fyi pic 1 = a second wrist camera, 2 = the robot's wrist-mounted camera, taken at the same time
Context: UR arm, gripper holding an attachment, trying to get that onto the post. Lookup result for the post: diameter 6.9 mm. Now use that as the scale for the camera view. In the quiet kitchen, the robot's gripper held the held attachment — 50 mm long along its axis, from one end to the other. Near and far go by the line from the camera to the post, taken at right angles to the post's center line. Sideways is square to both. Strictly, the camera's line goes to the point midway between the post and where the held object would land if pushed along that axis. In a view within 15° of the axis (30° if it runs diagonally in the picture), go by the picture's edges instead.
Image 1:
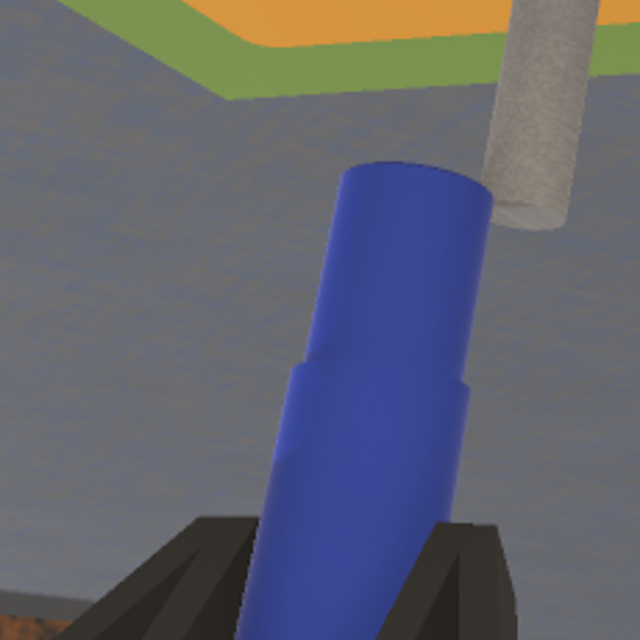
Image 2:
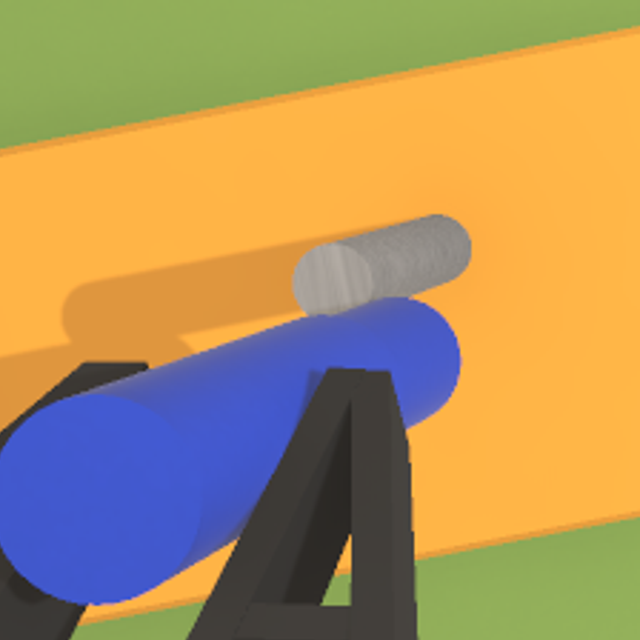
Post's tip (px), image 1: (521, 215)
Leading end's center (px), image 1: (419, 186)
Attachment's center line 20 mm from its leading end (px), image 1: (372, 437)
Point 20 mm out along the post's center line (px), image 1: (481, 457)
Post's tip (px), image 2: (332, 283)
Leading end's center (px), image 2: (397, 360)
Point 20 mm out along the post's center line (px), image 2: (226, 318)
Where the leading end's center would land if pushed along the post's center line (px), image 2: (397, 360)
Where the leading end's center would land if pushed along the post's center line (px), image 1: (419, 184)

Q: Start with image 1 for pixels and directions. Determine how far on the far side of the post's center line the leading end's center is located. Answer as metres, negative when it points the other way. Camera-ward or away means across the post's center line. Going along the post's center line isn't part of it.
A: -0.004

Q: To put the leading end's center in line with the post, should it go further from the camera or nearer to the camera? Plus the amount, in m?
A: Further, 0.004 m
